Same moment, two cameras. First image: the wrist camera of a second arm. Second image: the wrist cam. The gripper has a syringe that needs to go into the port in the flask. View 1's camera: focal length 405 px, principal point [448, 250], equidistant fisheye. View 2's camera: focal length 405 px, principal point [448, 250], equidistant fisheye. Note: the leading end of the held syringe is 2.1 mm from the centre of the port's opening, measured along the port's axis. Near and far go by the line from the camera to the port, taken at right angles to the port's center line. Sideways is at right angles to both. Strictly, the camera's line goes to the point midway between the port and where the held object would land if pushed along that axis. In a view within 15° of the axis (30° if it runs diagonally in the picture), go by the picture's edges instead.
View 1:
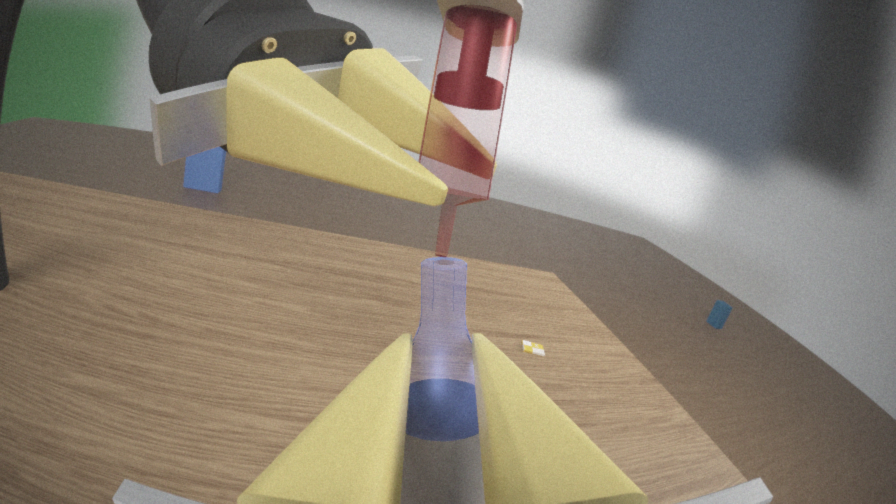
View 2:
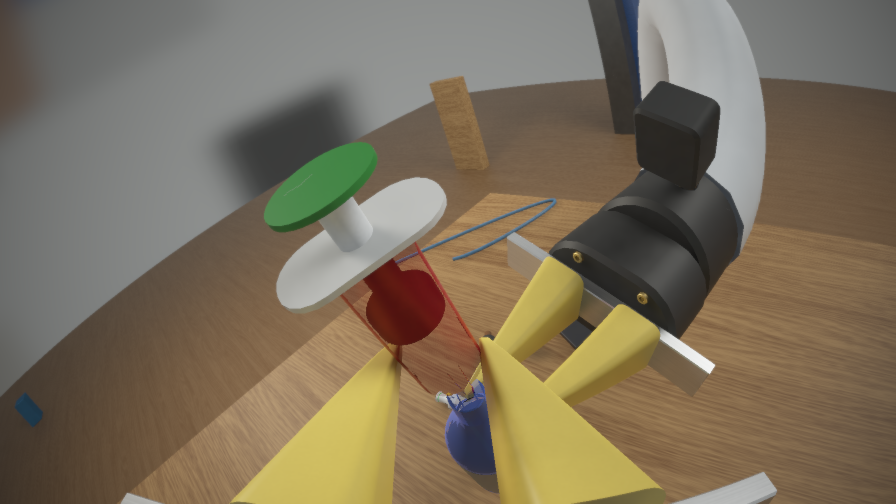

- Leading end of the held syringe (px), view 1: [440, 255]
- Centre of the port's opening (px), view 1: [443, 262]
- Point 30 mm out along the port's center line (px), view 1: [446, 152]
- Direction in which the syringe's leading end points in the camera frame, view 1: [-0.17, 0.97, 0.15]
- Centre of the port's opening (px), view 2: [465, 393]
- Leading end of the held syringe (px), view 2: [469, 390]
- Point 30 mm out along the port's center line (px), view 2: [442, 350]
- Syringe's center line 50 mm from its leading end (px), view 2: [396, 294]
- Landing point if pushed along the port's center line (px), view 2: [470, 392]
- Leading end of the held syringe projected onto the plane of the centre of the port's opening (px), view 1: [440, 263]
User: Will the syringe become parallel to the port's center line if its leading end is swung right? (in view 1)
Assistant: Yes
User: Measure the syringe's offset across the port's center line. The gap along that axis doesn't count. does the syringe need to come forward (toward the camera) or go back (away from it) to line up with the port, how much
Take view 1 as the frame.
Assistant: back, 1 mm
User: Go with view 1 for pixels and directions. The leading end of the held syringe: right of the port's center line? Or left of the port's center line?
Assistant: Left
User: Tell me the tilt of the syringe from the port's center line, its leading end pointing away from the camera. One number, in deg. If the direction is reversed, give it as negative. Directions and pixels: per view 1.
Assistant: -4.0
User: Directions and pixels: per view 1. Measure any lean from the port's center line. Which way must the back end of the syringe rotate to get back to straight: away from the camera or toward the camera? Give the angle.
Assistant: Toward the camera, 4.0°
